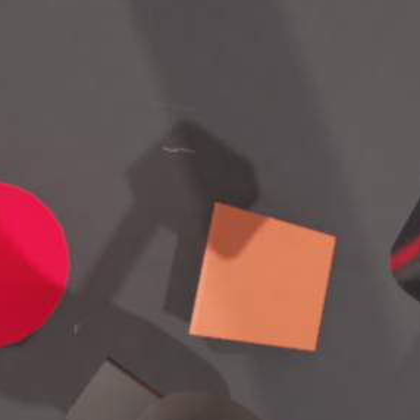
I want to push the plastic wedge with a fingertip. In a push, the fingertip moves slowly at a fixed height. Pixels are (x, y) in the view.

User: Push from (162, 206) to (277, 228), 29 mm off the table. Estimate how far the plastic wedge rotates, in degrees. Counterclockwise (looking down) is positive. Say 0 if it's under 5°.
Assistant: -45

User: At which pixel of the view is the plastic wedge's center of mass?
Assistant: (249, 278)
